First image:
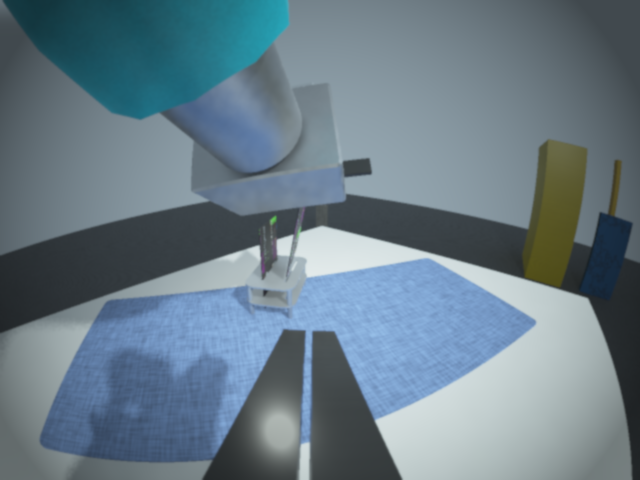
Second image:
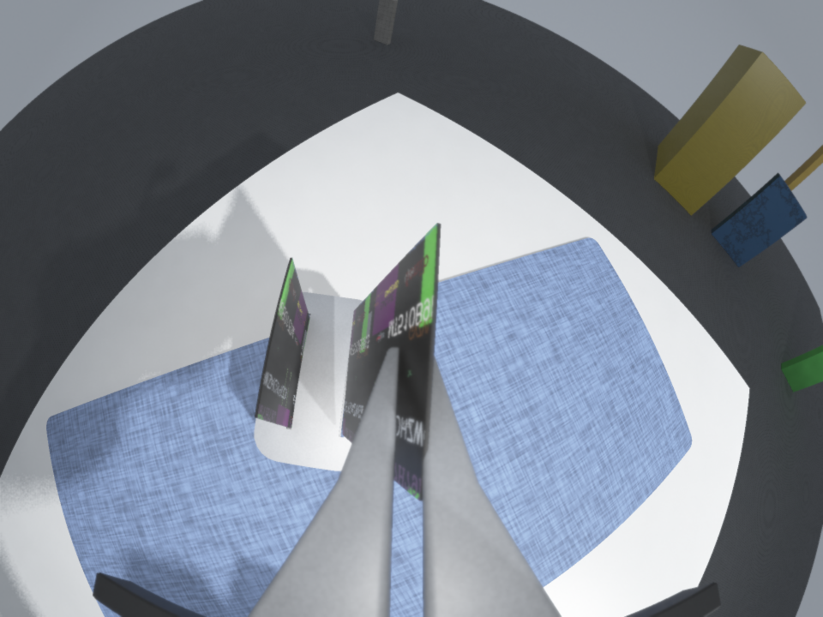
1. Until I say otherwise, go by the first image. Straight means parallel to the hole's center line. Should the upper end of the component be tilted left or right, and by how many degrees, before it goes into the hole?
Left, 9.8 degrees
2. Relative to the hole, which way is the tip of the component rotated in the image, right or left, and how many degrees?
Left, 9.8 degrees
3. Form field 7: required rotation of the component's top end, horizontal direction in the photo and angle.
Left, 9.8°
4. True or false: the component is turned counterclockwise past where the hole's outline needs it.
True
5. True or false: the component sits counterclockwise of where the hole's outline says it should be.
True.
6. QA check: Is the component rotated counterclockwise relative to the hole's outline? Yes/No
Yes
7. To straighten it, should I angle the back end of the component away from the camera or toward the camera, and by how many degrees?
Away from the camera, 11.6 degrees
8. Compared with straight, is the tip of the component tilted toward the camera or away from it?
The tip is tilted 11.6° away from the camera.
